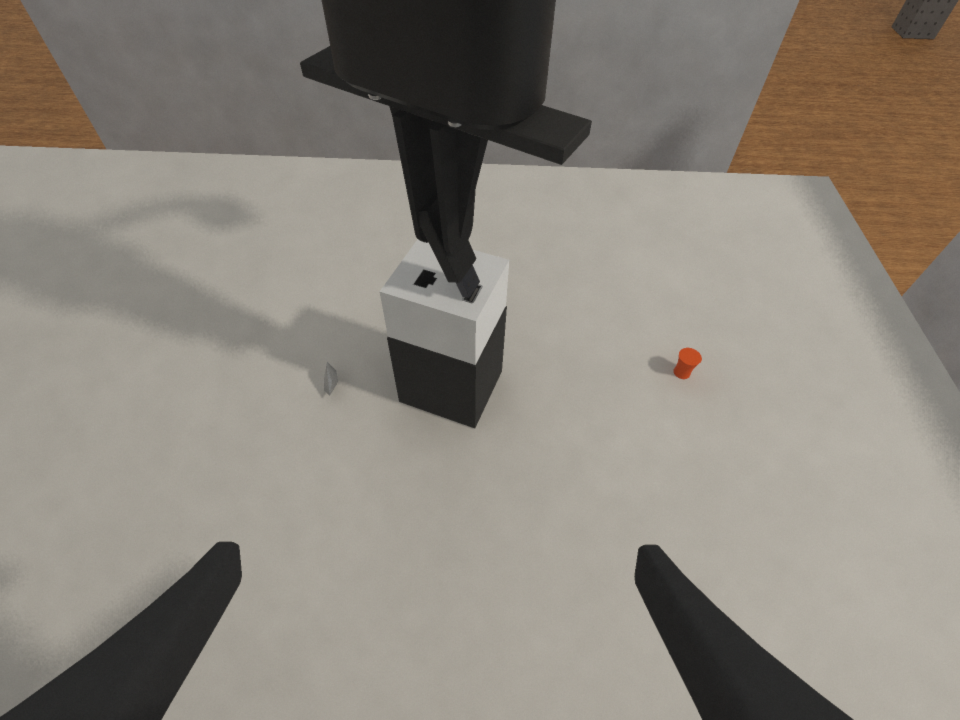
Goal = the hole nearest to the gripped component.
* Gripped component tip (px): (471, 289)
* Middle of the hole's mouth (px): (472, 292)
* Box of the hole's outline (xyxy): [463, 283, 481, 302]
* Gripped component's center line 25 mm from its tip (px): (452, 249)
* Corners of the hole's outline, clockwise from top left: (472, 283), (481, 286), (472, 302), (463, 299)
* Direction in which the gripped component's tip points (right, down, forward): [0.34, 0.66, 0.67]
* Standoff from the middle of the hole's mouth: 3.7 mm
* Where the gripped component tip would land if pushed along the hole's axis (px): (471, 294)
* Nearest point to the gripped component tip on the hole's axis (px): (472, 287)
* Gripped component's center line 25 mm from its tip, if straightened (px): (471, 250)
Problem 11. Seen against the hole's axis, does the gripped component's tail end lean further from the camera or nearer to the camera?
Further
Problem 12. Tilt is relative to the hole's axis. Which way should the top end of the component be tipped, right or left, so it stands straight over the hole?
It should be tipped right.
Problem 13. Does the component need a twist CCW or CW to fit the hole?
It needs a 5° twist CCW.
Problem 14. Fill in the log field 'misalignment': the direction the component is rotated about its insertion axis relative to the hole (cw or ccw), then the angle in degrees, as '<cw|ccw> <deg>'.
cw 5
